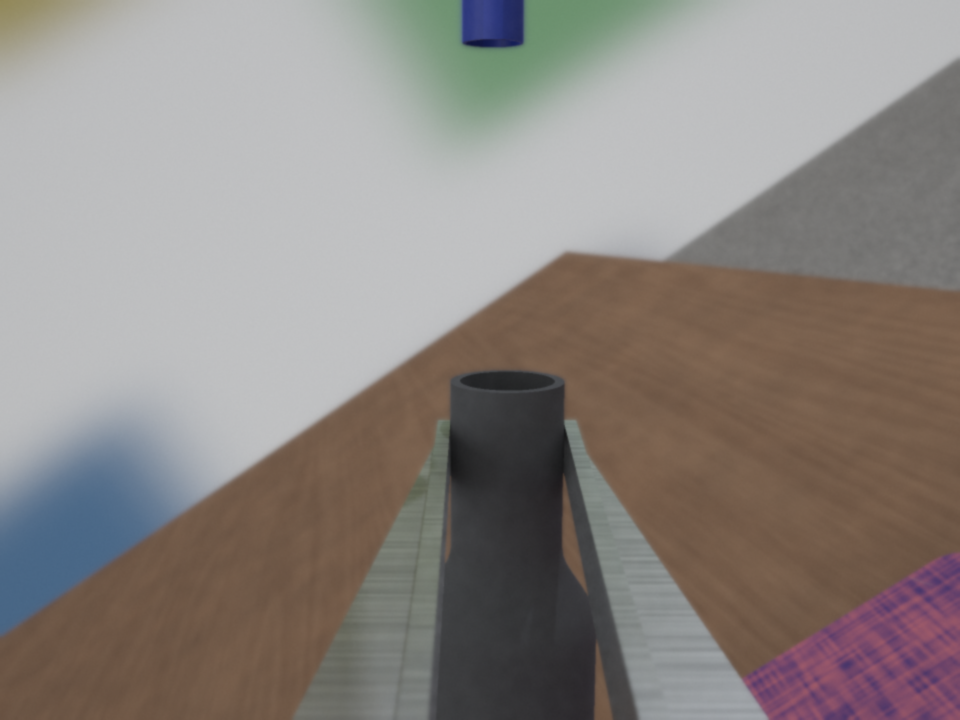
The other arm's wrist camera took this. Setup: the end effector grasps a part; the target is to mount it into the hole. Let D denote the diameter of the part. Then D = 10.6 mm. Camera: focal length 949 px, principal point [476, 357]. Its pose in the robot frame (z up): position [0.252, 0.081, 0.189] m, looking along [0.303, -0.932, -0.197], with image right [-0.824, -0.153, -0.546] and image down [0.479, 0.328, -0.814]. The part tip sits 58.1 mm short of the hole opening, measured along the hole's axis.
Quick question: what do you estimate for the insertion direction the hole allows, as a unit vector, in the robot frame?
[0.53, 0.16, -0.84]
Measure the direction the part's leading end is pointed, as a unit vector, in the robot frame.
[0.53, 0.16, -0.83]
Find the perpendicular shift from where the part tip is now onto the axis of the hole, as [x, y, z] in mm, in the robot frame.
[-2.6, 0.9, -1.4]
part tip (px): [492, 43]
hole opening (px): [507, 380]
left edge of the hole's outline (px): [460, 380]
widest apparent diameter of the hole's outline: 94 px
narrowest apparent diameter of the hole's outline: 19 px
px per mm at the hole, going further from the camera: 1.1
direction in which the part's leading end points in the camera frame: [0.00, 0.98, 0.18]
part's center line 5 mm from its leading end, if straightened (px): [493, 12]
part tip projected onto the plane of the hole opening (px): [491, 379]
